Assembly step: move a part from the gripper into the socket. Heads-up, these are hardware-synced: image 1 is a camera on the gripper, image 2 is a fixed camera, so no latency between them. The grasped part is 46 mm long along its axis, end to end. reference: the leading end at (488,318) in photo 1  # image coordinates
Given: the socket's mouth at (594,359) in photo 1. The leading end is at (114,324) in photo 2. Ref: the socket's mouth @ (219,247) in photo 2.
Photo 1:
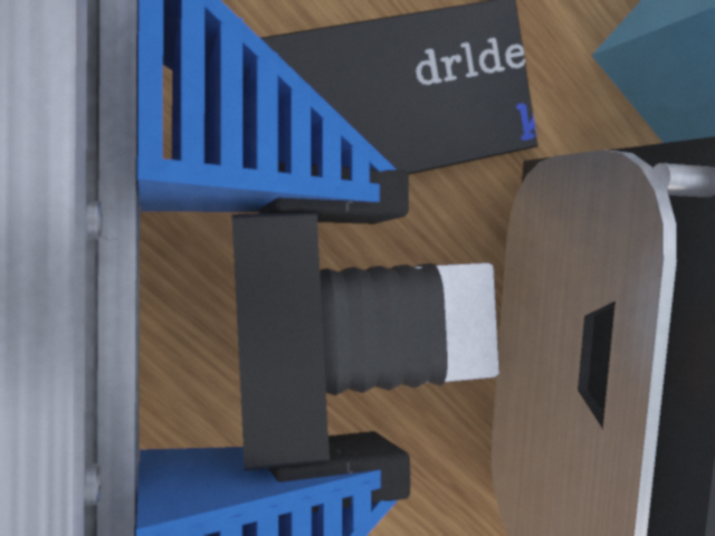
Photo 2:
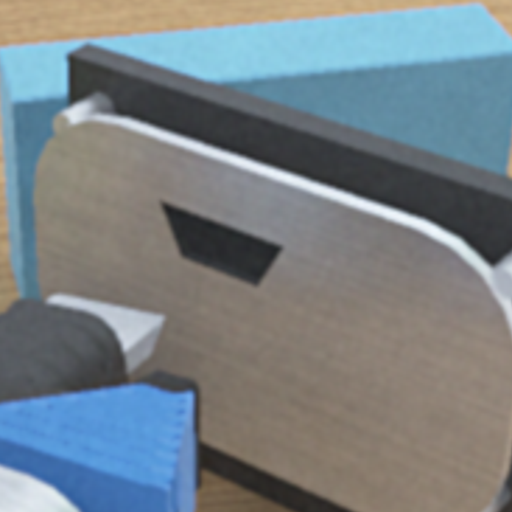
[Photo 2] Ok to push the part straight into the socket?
No. Tilt the part's tail end 3 degrees toward the top of the picture and 3 degrees away from the viewer, pivoting on its leading end. Twist it 8 degrees clockwise, as seen from its tail end. Move the part 9.2 mm toward the viewer. Then slide it straight in.
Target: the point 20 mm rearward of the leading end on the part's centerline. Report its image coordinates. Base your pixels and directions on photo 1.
(384,325)
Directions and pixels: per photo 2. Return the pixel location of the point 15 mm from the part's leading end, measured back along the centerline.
(54,372)
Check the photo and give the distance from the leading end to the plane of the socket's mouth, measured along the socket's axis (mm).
18.2
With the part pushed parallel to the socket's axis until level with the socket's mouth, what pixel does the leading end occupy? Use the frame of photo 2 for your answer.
(187,274)
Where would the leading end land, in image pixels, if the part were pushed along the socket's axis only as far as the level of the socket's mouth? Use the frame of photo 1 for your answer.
(575,318)
